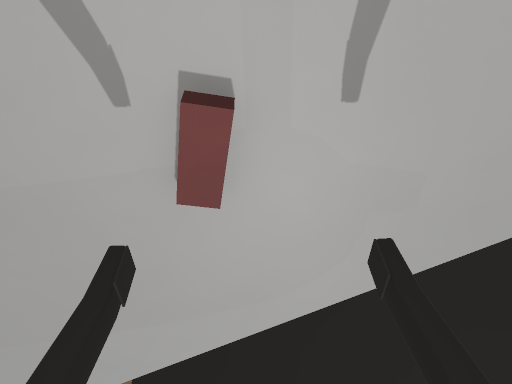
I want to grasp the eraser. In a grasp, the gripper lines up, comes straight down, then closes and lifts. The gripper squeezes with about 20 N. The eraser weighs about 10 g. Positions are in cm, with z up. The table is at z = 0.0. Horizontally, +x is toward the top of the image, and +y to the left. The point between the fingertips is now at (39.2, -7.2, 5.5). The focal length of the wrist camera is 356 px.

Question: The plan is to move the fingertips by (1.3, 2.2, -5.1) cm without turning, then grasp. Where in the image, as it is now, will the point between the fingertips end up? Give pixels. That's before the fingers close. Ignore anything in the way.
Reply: (201, 150)

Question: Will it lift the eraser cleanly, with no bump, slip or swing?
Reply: Yes.
